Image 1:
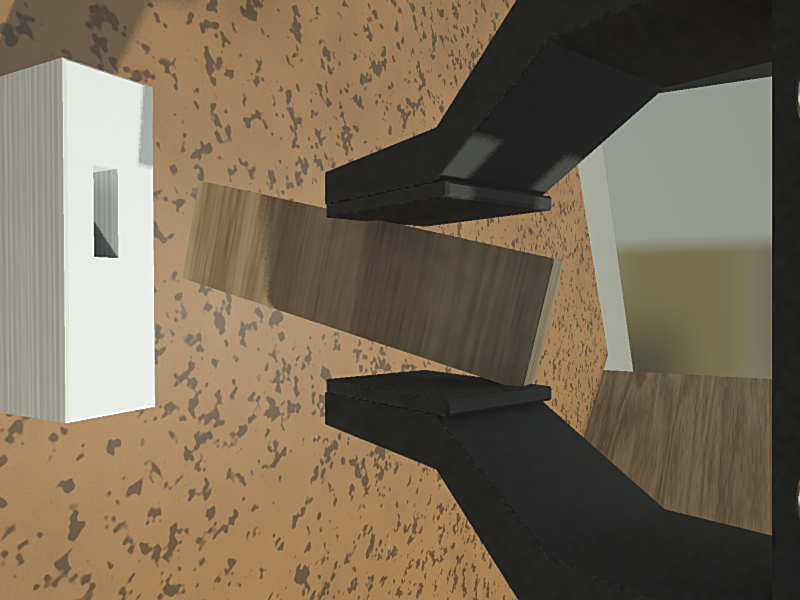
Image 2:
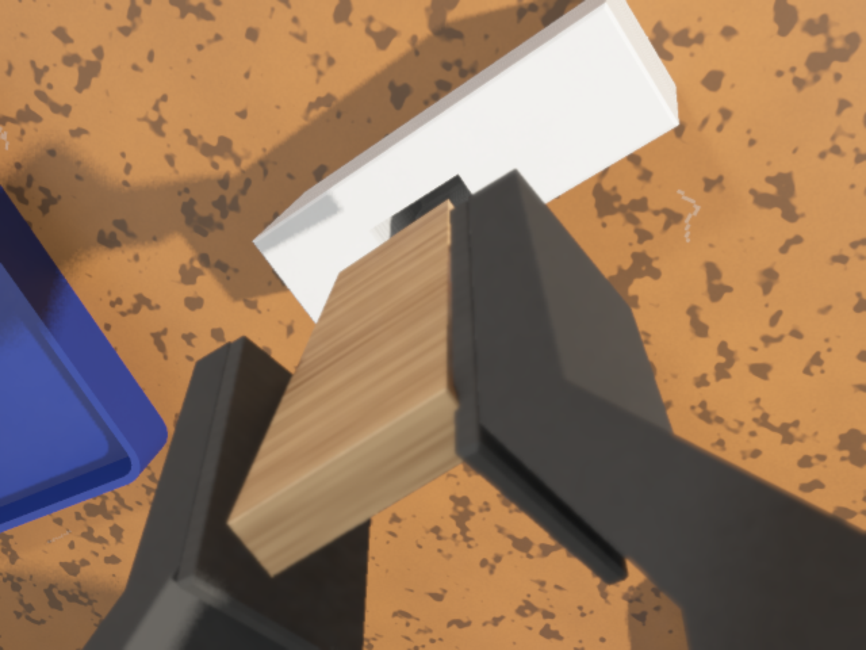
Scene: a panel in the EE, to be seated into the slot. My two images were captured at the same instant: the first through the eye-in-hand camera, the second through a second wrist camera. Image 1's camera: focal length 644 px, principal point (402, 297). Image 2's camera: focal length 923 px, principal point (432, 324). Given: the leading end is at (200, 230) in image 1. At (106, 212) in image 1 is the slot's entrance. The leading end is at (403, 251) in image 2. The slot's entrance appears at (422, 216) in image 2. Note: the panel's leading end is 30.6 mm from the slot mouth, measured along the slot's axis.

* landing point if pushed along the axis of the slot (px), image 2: (441, 193)
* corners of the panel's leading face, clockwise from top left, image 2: (338, 272), (448, 199), (469, 230), (360, 301)
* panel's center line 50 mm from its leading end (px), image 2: (382, 356)
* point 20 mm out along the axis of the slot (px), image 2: (396, 253)
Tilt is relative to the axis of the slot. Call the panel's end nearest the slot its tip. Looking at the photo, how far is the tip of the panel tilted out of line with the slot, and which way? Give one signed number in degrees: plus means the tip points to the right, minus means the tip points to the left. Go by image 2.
-11°
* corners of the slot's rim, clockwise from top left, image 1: (93, 164), (117, 168), (118, 258), (93, 257)
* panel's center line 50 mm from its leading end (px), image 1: (387, 281)
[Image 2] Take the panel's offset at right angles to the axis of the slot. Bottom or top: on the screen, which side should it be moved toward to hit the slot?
bottom
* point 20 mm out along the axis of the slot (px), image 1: (161, 206)
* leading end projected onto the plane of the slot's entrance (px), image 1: (112, 237)
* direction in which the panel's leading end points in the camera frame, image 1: [-0.84, -0.24, 0.48]
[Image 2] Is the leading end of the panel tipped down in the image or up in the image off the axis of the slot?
down
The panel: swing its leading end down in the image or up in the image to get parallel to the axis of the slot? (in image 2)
up
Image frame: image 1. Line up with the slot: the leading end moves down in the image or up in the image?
up
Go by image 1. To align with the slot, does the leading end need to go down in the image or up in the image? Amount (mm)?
up, 6 mm
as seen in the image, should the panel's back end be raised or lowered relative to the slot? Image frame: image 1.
it should be raised.
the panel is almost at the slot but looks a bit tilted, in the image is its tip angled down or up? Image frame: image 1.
its tip is angled up.
